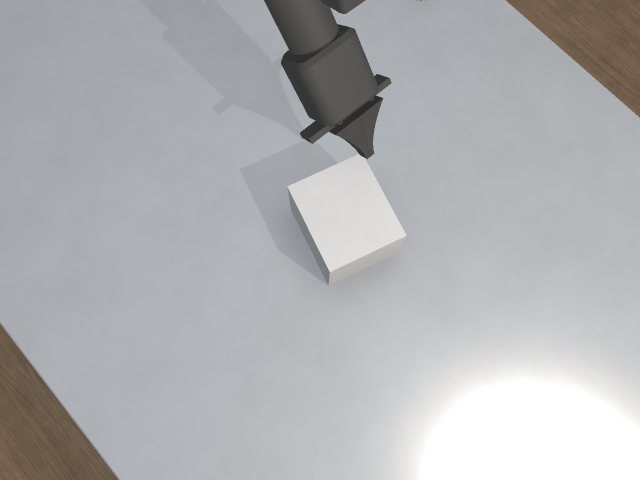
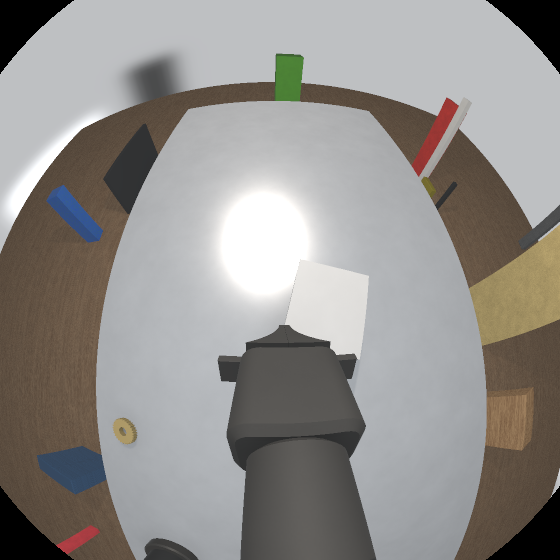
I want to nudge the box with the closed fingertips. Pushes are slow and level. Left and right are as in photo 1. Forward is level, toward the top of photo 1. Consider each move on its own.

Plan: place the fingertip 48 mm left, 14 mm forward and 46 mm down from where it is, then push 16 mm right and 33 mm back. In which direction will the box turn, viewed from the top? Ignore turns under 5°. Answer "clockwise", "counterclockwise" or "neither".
neither

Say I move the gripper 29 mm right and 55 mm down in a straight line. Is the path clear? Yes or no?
No

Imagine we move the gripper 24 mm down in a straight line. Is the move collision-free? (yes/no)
no

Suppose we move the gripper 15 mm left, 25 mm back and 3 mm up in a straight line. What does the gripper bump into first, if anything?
Nothing
